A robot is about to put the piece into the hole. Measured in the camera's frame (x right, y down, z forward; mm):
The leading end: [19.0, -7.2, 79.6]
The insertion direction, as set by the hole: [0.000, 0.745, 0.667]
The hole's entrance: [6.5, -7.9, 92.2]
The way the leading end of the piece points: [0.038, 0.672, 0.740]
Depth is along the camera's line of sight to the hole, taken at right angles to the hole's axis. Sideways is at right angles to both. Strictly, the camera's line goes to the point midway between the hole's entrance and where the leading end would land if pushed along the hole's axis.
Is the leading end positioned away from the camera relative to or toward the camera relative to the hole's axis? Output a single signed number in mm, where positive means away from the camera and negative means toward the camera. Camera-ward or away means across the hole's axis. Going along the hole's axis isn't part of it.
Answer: -7.4

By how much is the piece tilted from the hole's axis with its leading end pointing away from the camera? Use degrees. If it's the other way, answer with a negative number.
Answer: 6

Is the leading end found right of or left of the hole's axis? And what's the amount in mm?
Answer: right, 14.0 mm

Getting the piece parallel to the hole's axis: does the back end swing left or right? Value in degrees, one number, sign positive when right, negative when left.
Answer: 1
